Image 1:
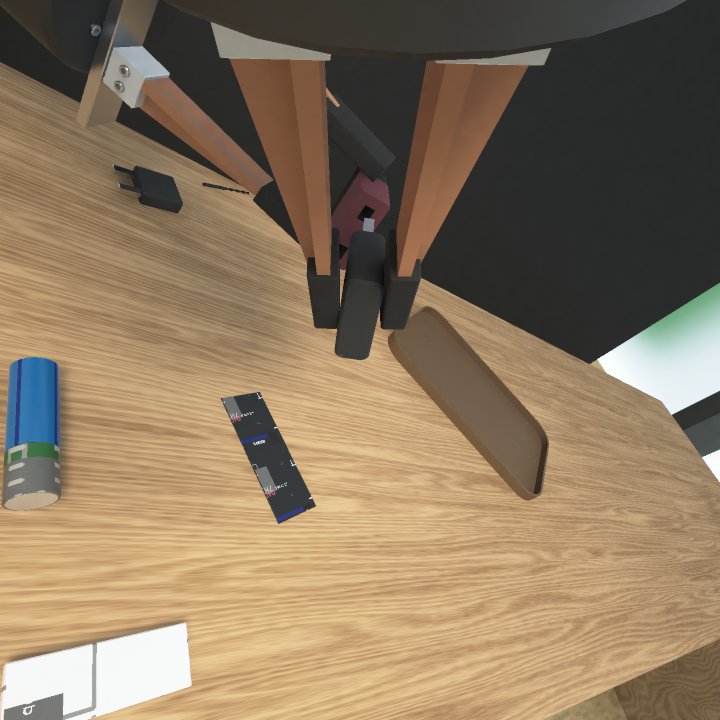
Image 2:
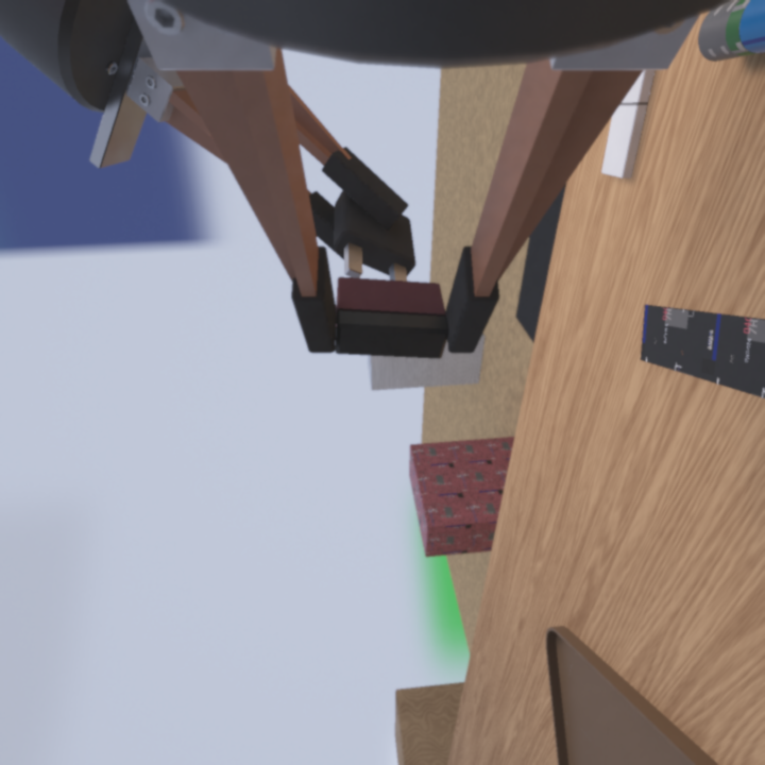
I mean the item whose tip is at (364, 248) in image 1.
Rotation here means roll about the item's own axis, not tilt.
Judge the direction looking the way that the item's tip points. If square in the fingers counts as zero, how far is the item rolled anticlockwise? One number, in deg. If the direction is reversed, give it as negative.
-7

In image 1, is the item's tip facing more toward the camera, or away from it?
away
